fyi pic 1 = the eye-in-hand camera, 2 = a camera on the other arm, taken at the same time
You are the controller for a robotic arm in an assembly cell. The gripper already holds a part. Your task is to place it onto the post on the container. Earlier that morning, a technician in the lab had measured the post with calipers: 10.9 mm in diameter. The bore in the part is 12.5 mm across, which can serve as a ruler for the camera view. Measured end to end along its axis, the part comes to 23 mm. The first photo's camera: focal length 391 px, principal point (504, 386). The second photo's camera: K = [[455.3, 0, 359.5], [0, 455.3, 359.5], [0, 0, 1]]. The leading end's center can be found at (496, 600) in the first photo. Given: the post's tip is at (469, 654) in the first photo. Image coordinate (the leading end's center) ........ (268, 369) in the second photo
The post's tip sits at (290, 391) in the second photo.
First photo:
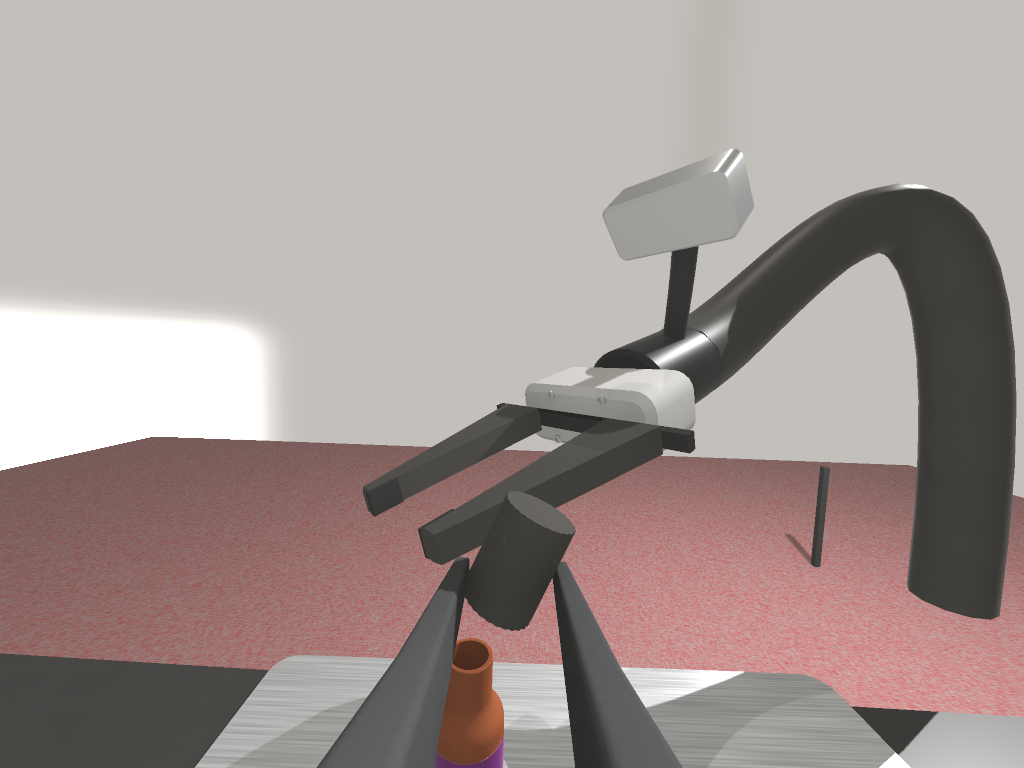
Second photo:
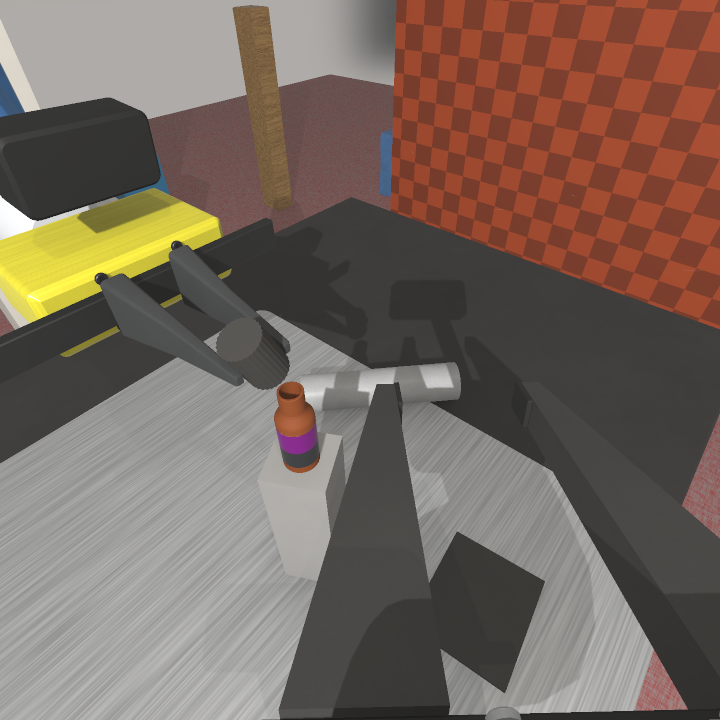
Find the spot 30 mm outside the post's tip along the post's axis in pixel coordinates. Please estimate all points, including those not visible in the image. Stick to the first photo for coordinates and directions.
(472, 529)

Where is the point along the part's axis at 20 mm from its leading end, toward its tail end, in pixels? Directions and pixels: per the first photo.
(535, 521)

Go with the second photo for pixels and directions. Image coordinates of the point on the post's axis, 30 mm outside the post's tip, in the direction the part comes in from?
(279, 331)

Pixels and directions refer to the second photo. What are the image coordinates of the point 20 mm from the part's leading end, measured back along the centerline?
(242, 342)

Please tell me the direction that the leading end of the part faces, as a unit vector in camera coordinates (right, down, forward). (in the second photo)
[0.26, 0.45, 0.85]

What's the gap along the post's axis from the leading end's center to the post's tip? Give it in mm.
14.9 mm

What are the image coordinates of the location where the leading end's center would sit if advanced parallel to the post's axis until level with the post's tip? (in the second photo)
(274, 396)

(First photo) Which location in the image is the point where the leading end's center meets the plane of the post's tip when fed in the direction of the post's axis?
(494, 663)

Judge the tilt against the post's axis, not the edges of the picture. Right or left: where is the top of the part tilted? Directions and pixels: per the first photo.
right

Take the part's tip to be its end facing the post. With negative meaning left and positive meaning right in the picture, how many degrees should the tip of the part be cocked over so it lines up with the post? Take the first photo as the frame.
24°

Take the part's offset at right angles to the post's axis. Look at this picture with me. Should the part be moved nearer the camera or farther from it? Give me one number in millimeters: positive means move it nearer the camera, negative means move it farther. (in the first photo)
-2.7 mm

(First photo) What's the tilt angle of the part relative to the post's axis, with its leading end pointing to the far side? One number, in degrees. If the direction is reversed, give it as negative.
0

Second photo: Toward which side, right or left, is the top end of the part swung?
left

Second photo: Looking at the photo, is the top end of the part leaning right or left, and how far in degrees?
Left, 19°
